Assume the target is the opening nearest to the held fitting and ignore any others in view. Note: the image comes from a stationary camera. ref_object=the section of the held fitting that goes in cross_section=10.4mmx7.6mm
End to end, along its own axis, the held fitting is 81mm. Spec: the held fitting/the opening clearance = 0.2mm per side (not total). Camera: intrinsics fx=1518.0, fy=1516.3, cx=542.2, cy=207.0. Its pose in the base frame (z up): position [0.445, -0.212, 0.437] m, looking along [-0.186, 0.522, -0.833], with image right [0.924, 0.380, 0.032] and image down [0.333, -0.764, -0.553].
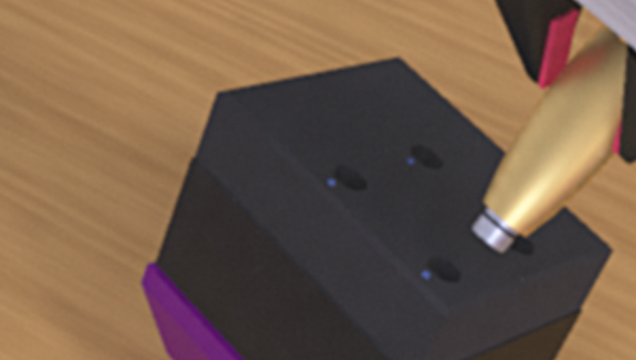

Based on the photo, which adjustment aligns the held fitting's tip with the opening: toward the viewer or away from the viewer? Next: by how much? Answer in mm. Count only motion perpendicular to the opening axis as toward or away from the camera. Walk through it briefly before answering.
Tip at [487, 240], opening at [443, 268]
Gap along the axis ≈ 14.4 mm
Pushed straight in, it lands at [466, 281]
Its miss has a component of 1.6 px toward the viewer
Scale that way ≈ 2.27 px/mm
Offset = 1.6 / 2.27 = 0.7 mm
=> 0.7 mm away
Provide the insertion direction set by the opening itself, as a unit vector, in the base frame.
[-0.21, -0.45, -0.87]
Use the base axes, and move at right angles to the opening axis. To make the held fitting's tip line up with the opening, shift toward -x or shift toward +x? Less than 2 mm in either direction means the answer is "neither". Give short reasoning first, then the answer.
Move to the right ≈ -6.7 mm, along [0.97, 0.02, -0.24]
Move away from the viewer ≈ 0.7 mm, along [-0.13, 0.89, -0.43]
x: -6.7 × 0.97 + 0.7 × -0.13 = -6.6 mm
=> -x
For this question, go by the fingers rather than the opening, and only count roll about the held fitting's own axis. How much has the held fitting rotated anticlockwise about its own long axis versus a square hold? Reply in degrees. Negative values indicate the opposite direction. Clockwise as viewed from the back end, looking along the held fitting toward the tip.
-1
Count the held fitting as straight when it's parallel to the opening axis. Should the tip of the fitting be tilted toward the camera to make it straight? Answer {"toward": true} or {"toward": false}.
{"toward": false}
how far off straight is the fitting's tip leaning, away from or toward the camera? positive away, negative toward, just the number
-27°
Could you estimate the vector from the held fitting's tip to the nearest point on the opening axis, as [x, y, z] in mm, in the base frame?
[-6.6, 0.5, 1.3]
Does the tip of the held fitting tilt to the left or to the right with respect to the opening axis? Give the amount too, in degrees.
12 degrees left
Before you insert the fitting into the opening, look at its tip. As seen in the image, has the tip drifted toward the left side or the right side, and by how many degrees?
The left side, 12 degrees
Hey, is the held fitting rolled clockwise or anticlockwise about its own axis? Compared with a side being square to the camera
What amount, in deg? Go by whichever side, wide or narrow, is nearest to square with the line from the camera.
25 degrees clockwise
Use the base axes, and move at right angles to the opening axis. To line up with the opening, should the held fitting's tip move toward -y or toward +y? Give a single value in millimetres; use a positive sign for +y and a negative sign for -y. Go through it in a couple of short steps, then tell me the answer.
Move to the right ≈ -6.7 mm, along [0.97, 0.02, -0.24]
Move away from the viewer ≈ 0.7 mm, along [-0.13, 0.89, -0.43]
y: -6.7 × 0.02 + 0.7 × 0.89 = 0.5 mm
=> 0.5
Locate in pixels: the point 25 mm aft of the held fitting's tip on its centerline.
[548, 162]
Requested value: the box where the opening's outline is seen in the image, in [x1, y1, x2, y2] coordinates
[425, 255, 461, 282]
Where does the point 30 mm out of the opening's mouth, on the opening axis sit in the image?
[486, 179]
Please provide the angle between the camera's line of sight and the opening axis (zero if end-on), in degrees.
54
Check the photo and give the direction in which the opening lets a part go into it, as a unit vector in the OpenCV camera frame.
[-0.39, 0.76, 0.53]
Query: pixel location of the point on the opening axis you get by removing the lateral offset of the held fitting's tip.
[463, 227]
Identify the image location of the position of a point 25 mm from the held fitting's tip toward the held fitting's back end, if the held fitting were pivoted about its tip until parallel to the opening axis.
[525, 163]
